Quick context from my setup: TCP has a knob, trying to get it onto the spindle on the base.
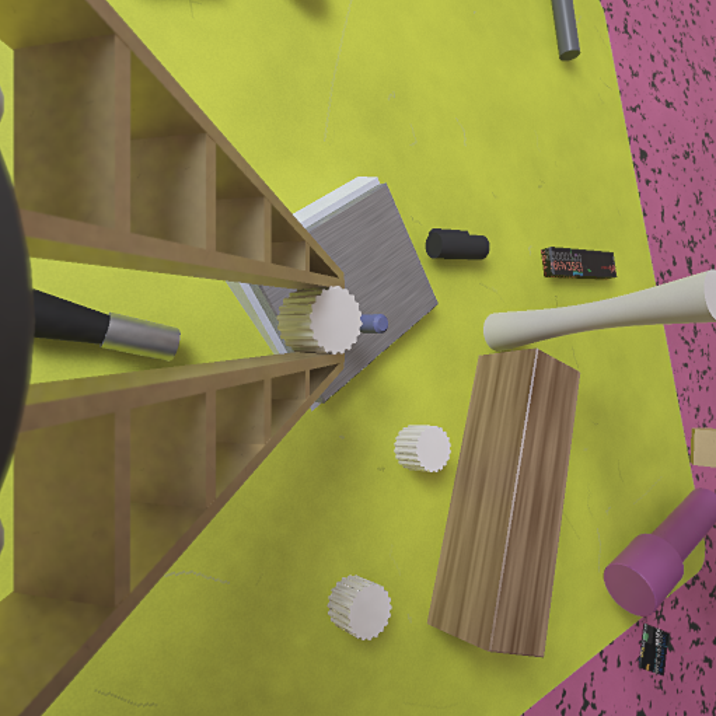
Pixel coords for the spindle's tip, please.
[382, 323]

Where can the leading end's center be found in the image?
[303, 321]

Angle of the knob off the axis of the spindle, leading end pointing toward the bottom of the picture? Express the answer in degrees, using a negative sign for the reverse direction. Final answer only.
+1

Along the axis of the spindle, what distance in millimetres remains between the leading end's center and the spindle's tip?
2.6 mm

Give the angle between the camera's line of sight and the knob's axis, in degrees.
37°

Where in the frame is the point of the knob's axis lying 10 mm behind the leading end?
[326, 320]

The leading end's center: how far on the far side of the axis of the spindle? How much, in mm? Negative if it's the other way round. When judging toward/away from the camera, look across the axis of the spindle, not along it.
-30.9

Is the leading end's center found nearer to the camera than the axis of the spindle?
yes

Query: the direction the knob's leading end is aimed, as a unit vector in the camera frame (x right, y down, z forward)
[-0.73, 0.02, 0.69]

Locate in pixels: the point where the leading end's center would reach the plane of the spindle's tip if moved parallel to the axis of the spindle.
[298, 321]
